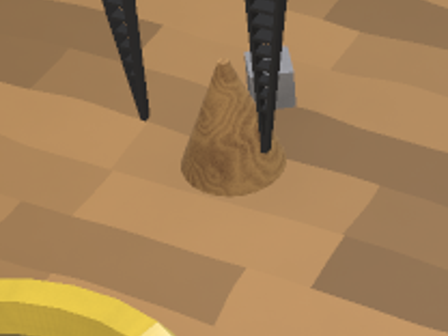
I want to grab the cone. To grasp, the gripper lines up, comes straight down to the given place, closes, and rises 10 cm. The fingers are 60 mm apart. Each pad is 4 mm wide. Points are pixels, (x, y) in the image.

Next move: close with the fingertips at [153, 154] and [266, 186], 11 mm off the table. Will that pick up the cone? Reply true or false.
false
